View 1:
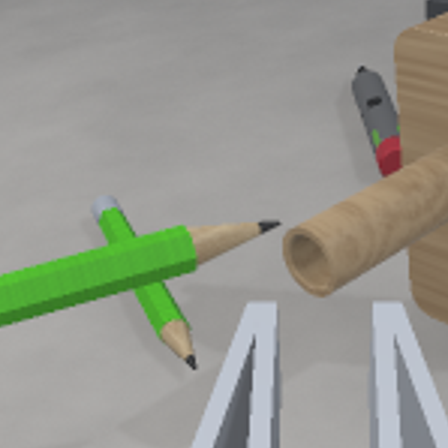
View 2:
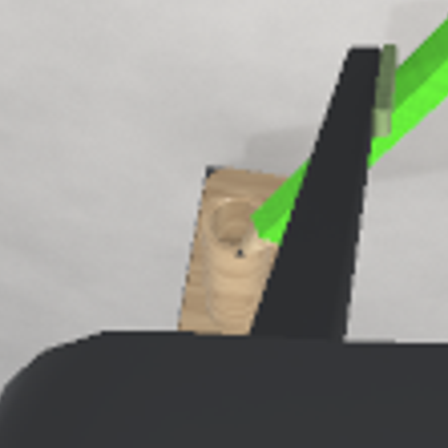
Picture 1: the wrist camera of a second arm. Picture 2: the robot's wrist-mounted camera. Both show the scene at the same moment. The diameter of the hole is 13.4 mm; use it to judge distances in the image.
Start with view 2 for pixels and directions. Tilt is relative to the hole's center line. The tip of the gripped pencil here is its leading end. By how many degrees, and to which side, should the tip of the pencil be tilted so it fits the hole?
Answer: 21° to the right

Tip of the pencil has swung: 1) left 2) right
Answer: 1

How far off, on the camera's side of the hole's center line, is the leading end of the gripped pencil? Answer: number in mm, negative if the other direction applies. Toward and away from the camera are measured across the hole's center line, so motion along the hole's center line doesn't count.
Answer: 12.7

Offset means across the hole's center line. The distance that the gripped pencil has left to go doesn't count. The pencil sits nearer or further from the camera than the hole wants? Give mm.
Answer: Nearer, 12.7 mm.

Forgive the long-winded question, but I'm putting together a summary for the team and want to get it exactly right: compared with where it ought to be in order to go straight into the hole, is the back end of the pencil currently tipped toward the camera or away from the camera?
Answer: Toward
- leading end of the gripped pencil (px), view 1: (279, 222)
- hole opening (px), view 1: (308, 262)
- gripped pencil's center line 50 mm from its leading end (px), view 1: (67, 282)
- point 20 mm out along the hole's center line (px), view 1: (245, 299)
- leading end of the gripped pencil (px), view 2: (237, 255)
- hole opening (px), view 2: (237, 221)
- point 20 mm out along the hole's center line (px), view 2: (238, 181)
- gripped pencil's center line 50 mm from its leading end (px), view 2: (328, 171)
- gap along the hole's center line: 5.6 mm
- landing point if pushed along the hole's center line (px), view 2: (237, 265)
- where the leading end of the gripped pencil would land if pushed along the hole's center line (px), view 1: (297, 213)

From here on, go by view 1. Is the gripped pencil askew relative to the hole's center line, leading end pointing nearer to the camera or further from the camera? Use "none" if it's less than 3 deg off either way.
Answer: nearer

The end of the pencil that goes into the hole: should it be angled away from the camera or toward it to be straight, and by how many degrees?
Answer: Away from the camera, 17°
